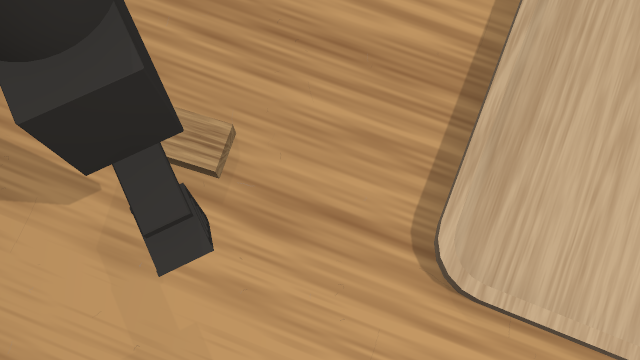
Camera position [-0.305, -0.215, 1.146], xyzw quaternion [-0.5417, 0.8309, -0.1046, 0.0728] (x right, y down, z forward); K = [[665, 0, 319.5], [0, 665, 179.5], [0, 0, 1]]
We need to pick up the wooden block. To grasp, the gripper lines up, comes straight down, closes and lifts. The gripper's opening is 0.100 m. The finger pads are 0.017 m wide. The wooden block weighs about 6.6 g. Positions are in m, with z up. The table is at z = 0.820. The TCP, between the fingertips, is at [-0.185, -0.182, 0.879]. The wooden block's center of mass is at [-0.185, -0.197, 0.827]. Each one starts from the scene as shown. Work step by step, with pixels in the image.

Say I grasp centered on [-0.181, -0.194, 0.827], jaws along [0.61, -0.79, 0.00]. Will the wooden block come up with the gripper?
Open fingertips: [135, 225] and [239, 59]
Their height above the table: 0.007 m
Way in: clear.
The fingers overlap it by 0.007 m from their tips.
Width at the pads: 0.028 m
Once gripped, the pads press on it head-on.
Weight: about 6.6 g
Center of mass: [197, 142], 0.004 m horizontally from the middle of where it's gripped
The pads can hold that.
Answer: Yes

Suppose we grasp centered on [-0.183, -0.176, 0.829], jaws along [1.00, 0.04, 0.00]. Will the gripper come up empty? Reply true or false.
Open fingertips: [116, 71] and [194, 244]
Their height above the table: 0.009 m
Way in: clear.
The fingers overlap it by 0.004 m from their tips.
They meet a corner or a slope.
That's too steep for friction to hold.
Answer: true

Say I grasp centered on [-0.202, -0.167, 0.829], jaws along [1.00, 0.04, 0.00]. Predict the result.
Open fingertips: [114, 109] and [192, 287]
Their height above the table: 0.009 m
Way in: clear.
Between the pads: nothing. They close 0.002 m to the side of it.
Answer: The fingers miss it, and close on air.

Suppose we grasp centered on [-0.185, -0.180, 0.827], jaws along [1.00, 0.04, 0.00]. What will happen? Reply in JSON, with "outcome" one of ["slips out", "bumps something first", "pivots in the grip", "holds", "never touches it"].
Open fingertips: [129, 74] and [206, 246]
Their height above the table: 0.007 m
Way in: clear.
The fingers overlap it by 0.007 m from their tips.
They meet a corner or a slope.
That's too steep for friction to hold.
Answer: {"outcome": "slips out"}
